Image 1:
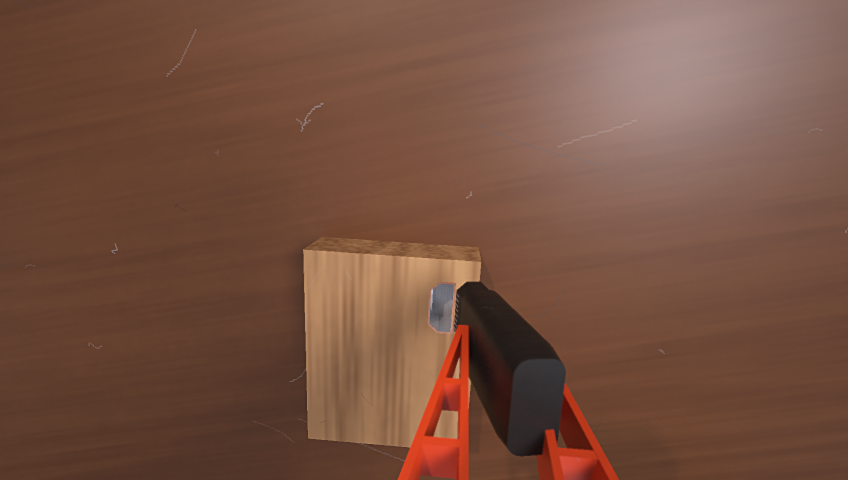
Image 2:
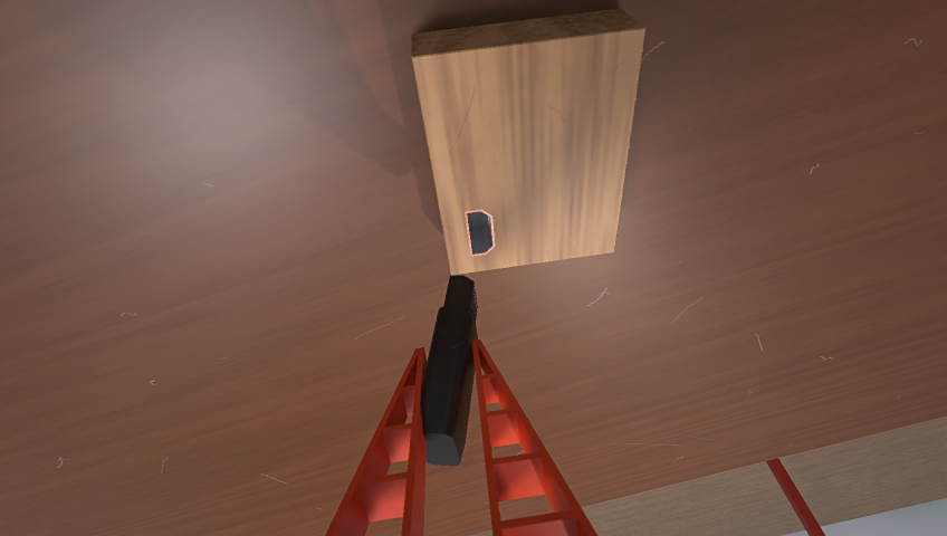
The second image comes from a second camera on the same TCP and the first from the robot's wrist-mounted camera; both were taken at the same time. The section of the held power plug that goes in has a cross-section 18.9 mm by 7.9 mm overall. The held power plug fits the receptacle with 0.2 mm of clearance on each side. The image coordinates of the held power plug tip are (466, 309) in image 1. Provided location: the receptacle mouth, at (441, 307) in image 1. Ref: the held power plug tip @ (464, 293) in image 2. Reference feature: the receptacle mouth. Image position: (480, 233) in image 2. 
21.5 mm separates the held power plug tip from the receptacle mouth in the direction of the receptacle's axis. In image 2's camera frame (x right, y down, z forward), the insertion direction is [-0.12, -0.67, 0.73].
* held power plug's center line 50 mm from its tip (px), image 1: (525, 392)
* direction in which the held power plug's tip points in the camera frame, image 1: [-0.17, -0.20, 0.97]
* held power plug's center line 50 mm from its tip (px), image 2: (441, 429)
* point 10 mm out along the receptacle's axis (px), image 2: (483, 250)
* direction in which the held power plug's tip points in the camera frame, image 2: [0.10, -0.73, 0.68]
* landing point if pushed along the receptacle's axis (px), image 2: (460, 254)
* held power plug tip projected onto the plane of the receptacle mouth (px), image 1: (466, 287)

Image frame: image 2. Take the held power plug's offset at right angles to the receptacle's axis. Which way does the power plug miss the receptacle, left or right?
left

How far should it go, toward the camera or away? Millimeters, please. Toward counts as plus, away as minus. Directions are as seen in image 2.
+8.7 mm

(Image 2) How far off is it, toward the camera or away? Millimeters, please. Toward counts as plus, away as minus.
-8.7 mm

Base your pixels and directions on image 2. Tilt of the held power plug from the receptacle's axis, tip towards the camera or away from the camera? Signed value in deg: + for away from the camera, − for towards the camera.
-3.2

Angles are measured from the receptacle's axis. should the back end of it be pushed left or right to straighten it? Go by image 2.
right

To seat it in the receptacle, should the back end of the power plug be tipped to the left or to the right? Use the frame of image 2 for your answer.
right

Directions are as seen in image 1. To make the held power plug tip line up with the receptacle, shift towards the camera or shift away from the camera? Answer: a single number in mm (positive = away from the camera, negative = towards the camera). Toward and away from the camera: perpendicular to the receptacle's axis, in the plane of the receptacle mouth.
8.6

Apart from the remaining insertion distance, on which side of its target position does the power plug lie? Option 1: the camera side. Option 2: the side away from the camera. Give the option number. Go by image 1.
1

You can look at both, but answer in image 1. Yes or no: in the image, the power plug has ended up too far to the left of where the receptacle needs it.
No

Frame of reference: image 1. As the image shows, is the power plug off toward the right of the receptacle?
Yes
